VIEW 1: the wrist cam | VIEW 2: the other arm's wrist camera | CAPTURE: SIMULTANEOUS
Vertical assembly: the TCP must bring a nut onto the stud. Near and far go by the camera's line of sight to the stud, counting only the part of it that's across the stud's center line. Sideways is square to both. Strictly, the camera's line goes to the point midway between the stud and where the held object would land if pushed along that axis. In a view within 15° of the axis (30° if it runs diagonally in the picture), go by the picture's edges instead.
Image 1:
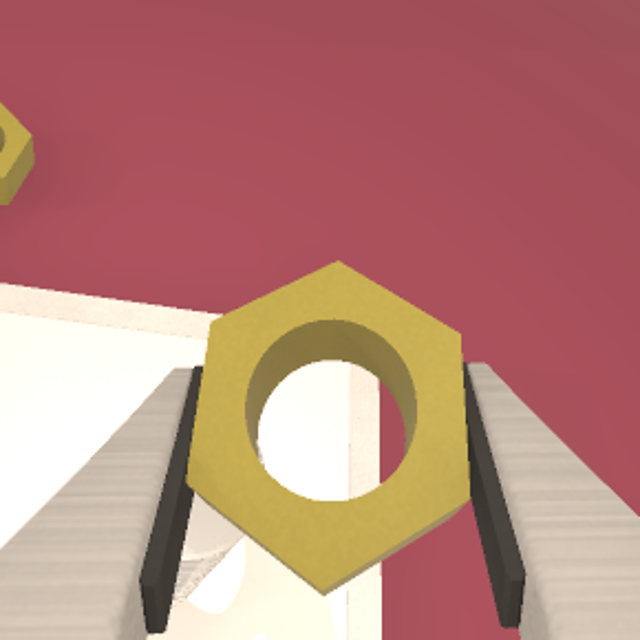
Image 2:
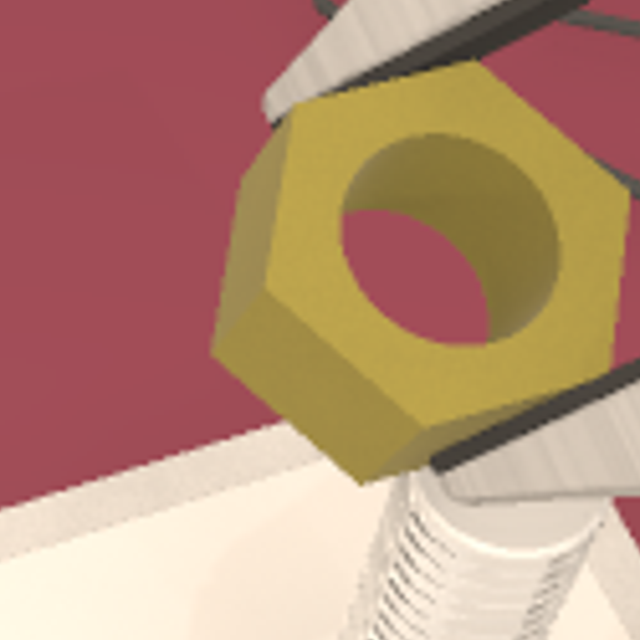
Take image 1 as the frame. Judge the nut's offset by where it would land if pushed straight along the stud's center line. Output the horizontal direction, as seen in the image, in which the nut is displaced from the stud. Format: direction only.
right
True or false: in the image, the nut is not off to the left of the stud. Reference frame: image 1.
True
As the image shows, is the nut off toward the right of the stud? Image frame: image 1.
Yes
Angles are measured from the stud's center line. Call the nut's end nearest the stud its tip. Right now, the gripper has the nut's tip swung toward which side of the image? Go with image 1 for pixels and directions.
Right
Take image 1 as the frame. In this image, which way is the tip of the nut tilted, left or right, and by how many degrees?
Right, 15 degrees
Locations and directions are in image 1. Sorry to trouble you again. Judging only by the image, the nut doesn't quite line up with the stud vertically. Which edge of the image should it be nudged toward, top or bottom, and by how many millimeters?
Bottom, 5.0 mm
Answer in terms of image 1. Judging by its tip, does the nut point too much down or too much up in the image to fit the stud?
up
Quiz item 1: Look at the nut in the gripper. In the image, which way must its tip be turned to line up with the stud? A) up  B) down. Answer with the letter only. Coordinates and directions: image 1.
B
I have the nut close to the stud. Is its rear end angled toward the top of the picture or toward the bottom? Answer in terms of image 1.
Bottom
